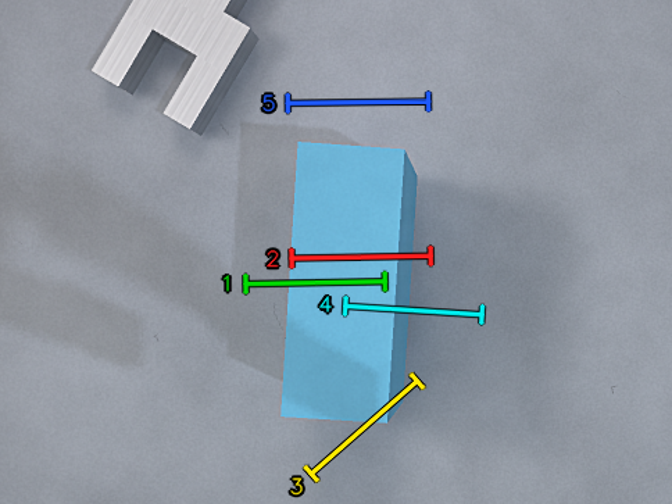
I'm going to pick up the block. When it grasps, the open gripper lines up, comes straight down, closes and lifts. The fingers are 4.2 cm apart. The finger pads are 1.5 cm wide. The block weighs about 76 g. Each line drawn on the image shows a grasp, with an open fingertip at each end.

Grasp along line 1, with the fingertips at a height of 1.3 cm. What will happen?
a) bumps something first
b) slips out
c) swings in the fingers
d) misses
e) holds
a
